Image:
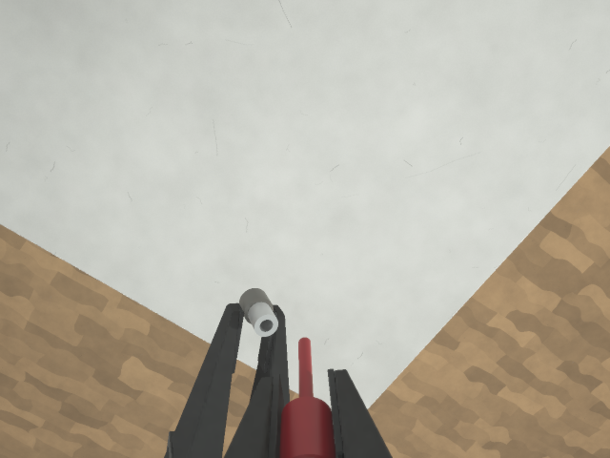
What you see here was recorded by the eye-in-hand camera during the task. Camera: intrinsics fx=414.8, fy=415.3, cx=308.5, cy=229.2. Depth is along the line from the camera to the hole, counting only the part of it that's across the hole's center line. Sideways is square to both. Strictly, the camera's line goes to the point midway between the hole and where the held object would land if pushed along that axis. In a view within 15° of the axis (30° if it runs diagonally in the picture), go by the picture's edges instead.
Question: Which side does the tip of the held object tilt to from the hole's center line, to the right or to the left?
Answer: right
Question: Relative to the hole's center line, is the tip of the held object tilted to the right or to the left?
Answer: right
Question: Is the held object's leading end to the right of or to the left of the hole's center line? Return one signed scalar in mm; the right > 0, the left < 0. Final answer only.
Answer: +9
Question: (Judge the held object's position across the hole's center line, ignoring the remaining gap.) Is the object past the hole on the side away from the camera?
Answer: No
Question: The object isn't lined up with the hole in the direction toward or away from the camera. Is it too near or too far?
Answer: Too near
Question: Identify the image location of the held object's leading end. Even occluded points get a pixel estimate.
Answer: [304, 341]
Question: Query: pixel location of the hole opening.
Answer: [266, 325]
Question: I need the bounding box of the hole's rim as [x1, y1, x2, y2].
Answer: [259, 319, 272, 331]
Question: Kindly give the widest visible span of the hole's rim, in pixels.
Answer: 14
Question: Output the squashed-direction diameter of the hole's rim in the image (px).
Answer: 11
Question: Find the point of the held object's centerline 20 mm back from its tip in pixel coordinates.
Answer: [305, 381]
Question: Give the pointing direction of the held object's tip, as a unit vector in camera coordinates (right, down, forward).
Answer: [-0.03, -0.38, 0.92]
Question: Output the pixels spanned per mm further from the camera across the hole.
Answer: 2.0
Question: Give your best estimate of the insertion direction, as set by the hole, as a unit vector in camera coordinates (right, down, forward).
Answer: [-0.36, -0.30, 0.89]
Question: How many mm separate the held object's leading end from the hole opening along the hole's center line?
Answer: 27 mm
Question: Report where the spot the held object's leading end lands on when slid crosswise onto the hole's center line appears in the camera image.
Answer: [286, 362]
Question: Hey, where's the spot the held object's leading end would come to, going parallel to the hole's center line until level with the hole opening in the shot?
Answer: [282, 307]
